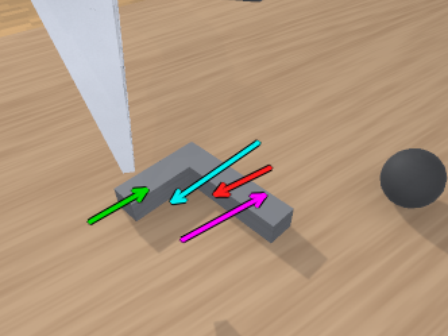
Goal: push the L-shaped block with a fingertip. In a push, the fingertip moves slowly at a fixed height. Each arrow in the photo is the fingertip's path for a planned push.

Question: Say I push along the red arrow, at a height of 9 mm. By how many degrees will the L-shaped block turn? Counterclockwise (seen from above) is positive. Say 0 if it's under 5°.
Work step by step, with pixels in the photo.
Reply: The push goes from (269, 167) to (215, 194).
In the photo, it goes mostly left.
The center of mass is at (202, 187).
The push's line passes below the center of mass.
Pushing left, below the center of mass, turns it clockwise.
Answer: -19
